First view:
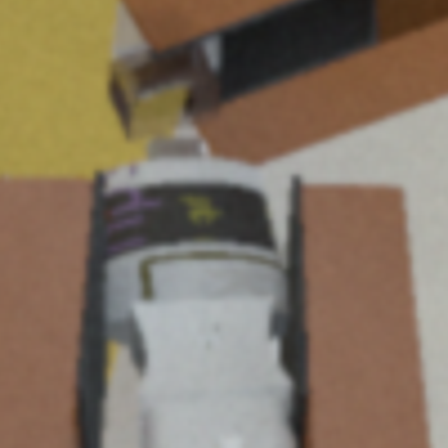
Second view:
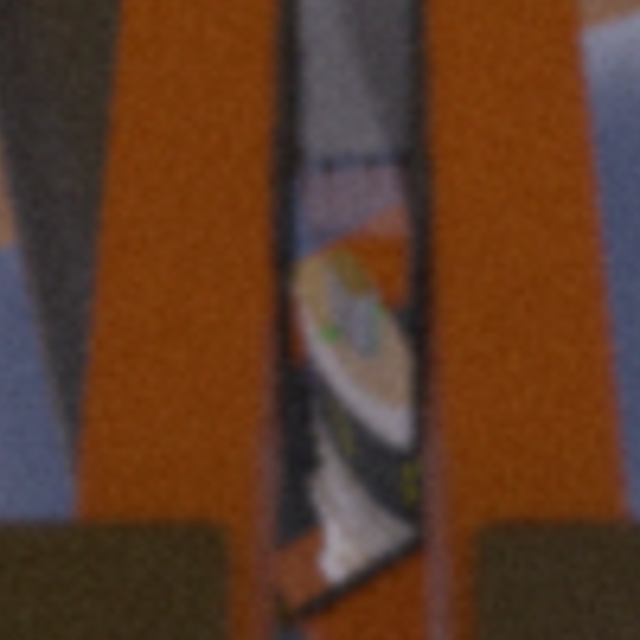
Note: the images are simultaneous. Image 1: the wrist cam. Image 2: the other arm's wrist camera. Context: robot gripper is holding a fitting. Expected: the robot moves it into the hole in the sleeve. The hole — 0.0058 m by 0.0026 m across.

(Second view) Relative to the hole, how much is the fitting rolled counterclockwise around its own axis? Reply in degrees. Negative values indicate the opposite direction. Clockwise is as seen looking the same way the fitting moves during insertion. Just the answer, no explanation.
-20
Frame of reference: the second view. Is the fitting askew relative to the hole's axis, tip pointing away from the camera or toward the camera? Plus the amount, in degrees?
away, 5°
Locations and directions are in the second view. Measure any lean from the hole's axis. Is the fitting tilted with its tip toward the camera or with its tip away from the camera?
It's tilted 5° with its tip away from the camera.
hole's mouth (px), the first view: (163, 105)
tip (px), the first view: (173, 145)
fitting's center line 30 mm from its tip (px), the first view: (208, 373)
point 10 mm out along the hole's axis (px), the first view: (159, 164)
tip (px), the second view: (349, 273)
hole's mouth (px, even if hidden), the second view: (348, 180)
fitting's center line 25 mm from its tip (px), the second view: (378, 518)
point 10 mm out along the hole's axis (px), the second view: (349, 279)
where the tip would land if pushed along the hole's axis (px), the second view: (348, 196)
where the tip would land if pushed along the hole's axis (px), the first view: (175, 100)
